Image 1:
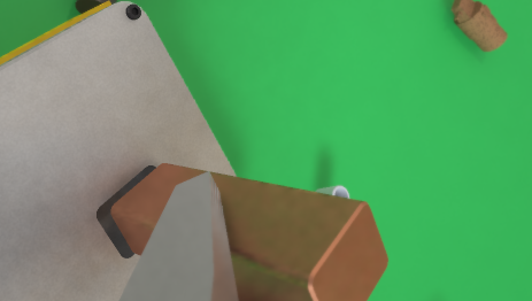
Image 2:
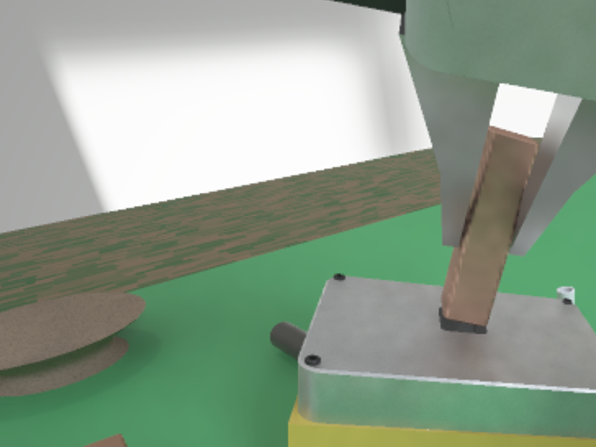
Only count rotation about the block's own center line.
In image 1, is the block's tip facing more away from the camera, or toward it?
away
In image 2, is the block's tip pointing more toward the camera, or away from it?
away
